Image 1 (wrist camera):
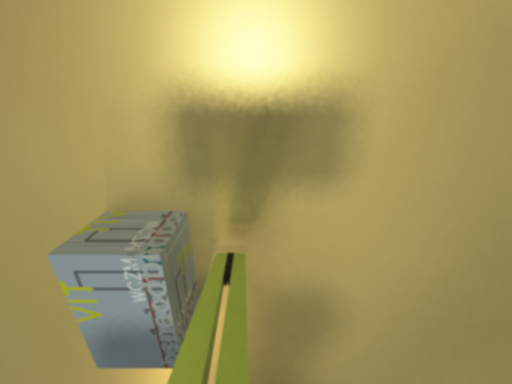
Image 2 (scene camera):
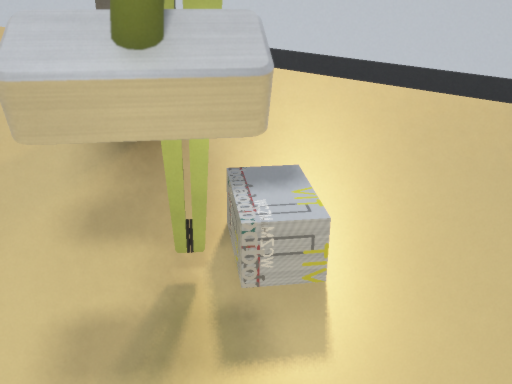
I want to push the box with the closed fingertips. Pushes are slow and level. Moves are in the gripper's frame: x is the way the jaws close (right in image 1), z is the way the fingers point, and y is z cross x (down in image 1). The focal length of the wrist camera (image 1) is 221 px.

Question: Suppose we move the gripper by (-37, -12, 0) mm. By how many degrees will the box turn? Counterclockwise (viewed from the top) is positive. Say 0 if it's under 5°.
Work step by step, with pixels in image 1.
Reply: The push goes from (231, 257) to (153, 233).
In image 1, it goes mostly left.
The center of mass is at (143, 287). Projected to the push's height, it's at (149, 278).
The push's line passes above the center of mass.
Pushing left, above the center of mass, turns it counterclockwise.
Answer: 28
